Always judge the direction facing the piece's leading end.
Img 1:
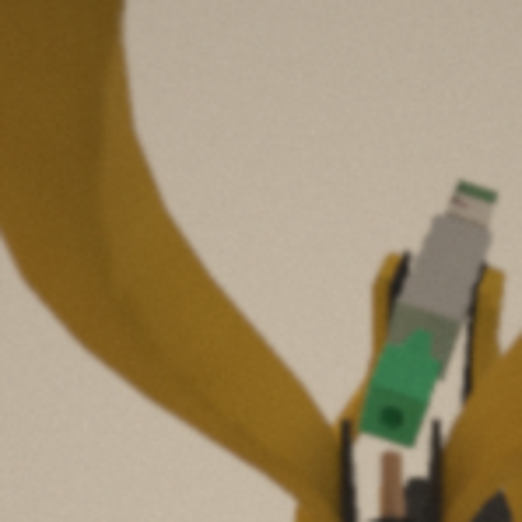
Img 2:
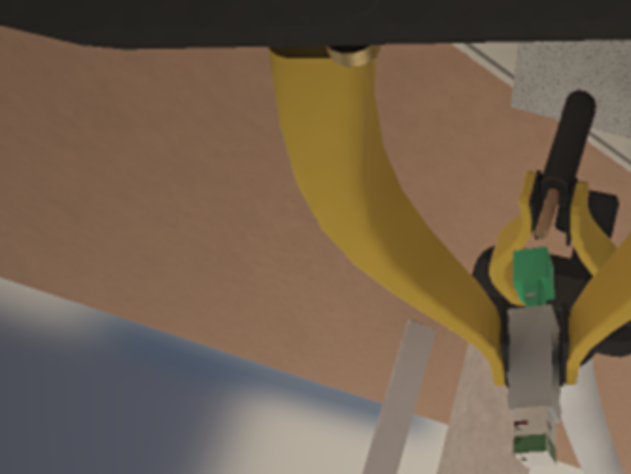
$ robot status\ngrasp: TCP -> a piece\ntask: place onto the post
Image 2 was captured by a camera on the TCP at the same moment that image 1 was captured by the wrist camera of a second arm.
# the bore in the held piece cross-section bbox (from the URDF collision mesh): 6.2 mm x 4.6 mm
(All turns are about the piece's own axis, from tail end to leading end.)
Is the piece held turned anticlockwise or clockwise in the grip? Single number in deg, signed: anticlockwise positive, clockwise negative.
-11
